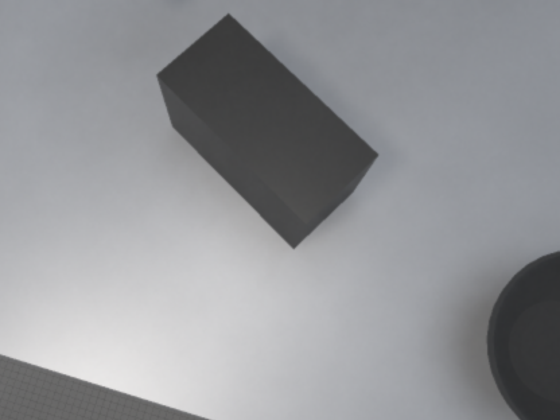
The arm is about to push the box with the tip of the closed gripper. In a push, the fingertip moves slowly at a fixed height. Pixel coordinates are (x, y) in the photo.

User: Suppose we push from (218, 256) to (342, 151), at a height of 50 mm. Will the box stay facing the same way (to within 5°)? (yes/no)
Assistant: no
